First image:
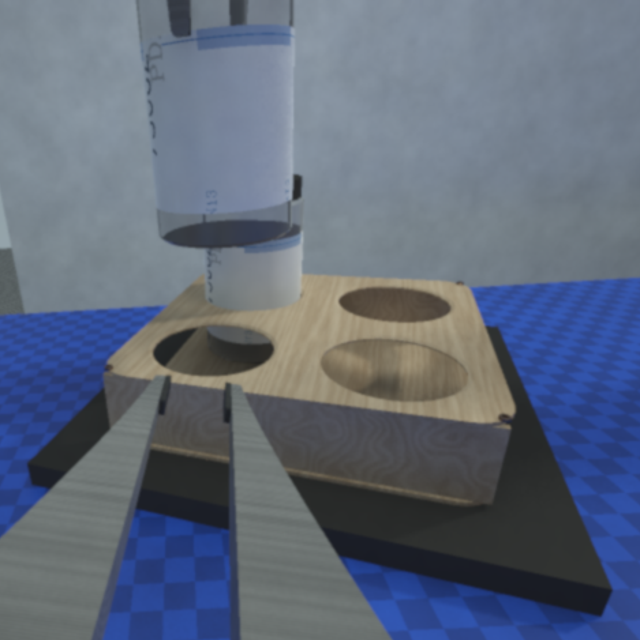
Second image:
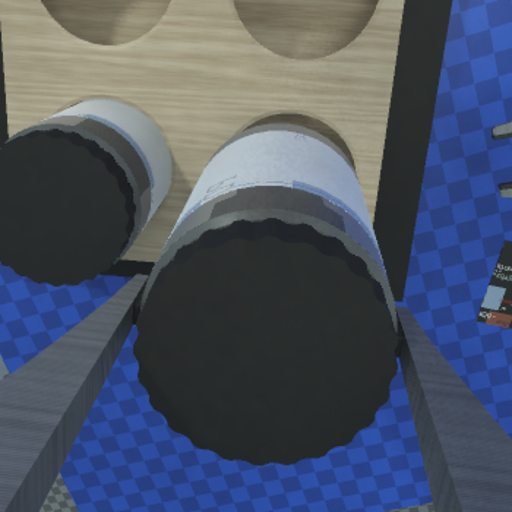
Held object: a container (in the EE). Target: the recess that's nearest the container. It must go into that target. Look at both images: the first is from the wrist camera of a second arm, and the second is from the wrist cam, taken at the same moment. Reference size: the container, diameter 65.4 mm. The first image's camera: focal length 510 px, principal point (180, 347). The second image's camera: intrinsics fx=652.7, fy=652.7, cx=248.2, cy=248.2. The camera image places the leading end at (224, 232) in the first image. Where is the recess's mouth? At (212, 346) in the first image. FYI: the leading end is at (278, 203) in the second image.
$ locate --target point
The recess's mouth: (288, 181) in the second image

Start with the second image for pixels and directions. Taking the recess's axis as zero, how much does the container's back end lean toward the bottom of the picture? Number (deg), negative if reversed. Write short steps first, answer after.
Leading end at (278, 203)
50 mm back along its center line: (274, 251)
If it were straight, that would be at (273, 248)
The difference has a component of 2.7 px toward the bottom of the picture
At about 2.84 px/mm, that's 2.7 / 2.84 = 1.0 mm
Its back end leans asin(1.0 / 50) = 1° that way, so its leading end points toward the top of the picture
Answer: 1
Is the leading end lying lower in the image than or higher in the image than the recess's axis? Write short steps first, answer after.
Leading end at (278, 203), recess at (288, 181)
Gap along the axis ≈ 62.0 mm
Pushed straight in, it lands at (283, 166)
Its miss has a component of 15.1 px toward the top of the picture
Scale that way ≈ 1.99 px/mm
Offset = 15.1 / 1.99 = 7.6 mm
Answer: higher
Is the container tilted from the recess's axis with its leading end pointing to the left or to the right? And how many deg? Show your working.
Leading end at (278, 203)
50 mm back along its center line: (274, 251)
If it were straight, that would be at (273, 248)
The difference has a component of 1.1 px to the right
At about 3.05 px/mm, that's 1.1 / 3.05 = 0.4 mm
Its back end leans asin(0.4 / 50) = 0° that way
Answer: 0 deg
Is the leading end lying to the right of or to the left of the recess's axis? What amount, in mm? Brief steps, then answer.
Leading end at (278, 203), recess at (288, 181)
Gap along the axis ≈ 62.0 mm
Pushed straight in, it lands at (283, 166)
Its miss has a component of 5.1 px to the left
Scale that way ≈ 2.05 px/mm
Offset = 5.1 / 2.05 = 2.5 mm
Answer: left, 2.5 mm
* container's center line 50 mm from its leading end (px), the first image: (219, 123)
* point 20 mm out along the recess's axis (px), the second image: (287, 192)
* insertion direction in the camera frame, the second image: [0.08, -0.36, 0.93]
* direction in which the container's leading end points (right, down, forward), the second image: [0.07, -0.38, 0.92]
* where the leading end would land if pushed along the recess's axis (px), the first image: (227, 345)
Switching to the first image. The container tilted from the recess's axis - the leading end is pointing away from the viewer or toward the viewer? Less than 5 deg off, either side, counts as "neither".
neither
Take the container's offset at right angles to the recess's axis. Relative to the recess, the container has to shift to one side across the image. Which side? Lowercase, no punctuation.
left
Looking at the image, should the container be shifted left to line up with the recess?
Yes
